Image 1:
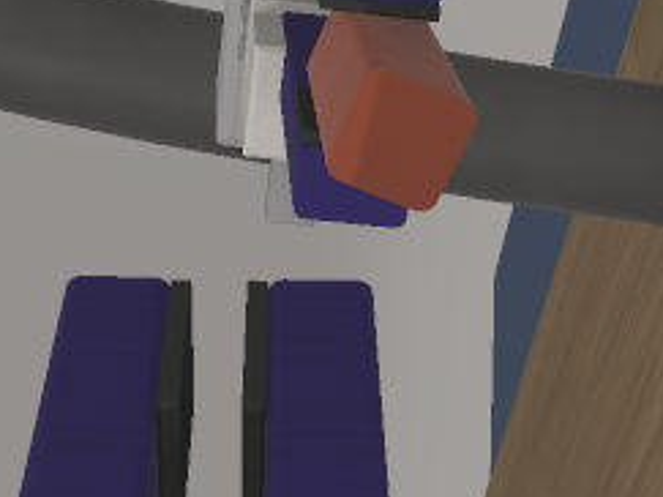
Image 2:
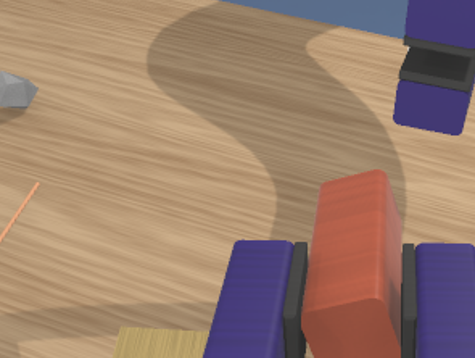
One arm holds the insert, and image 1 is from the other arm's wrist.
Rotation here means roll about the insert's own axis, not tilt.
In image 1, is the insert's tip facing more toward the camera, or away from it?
Toward
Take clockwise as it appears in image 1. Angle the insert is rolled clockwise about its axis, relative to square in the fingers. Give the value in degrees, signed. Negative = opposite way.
16
